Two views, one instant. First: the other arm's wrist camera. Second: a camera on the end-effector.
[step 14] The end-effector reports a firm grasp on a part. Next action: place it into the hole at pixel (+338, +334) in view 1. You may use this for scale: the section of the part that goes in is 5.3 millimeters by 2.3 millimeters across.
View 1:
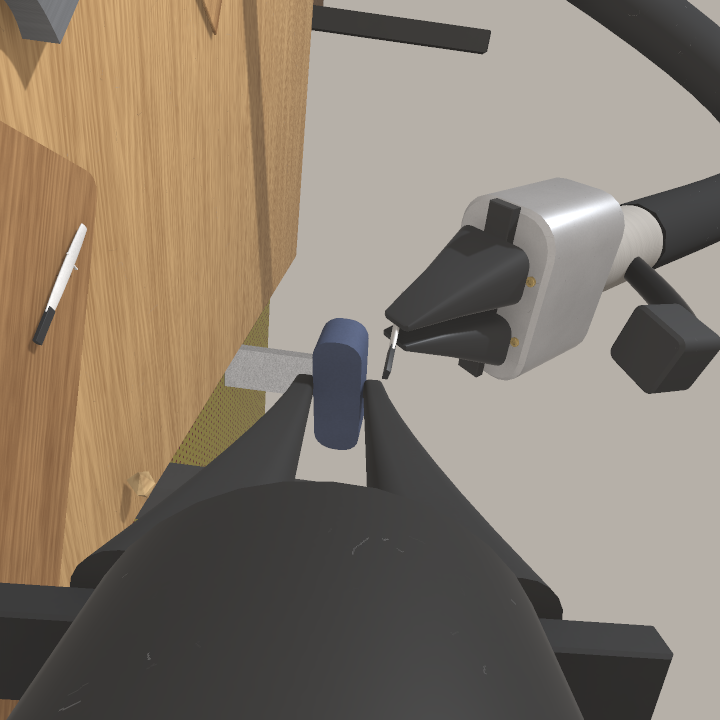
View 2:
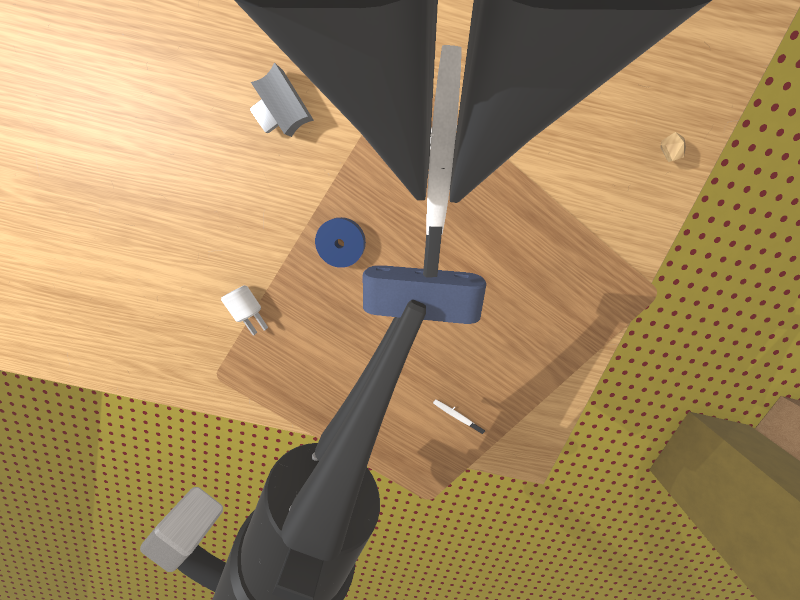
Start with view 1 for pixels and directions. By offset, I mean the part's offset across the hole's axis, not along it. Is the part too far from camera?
Yes
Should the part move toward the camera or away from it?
toward
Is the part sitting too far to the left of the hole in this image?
No
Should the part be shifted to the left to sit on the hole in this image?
Yes
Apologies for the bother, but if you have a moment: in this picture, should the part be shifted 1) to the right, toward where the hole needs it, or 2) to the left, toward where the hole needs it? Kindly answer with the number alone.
2
